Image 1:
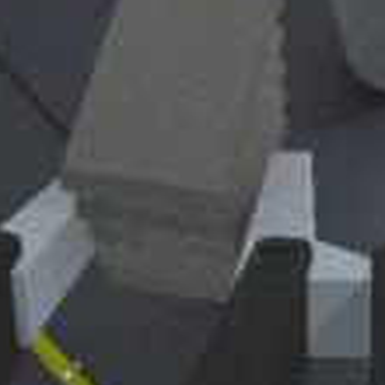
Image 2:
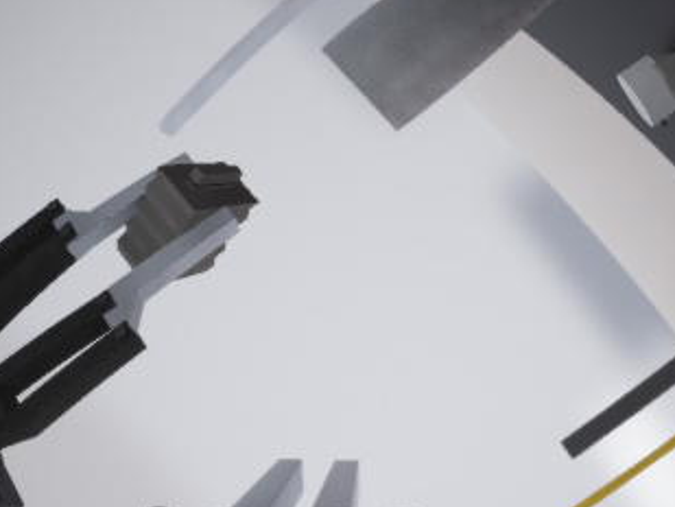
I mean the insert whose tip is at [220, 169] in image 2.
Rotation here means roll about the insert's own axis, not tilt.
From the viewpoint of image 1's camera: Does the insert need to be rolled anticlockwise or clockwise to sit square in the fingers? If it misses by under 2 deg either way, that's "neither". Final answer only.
Anticlockwise
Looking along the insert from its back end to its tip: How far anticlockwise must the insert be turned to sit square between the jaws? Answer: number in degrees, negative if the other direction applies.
9
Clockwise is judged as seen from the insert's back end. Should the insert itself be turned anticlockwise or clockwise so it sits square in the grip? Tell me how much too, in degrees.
Anticlockwise, 9 deg
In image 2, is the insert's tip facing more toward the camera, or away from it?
Toward
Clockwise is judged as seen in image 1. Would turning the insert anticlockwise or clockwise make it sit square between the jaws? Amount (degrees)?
Anticlockwise, 9 deg
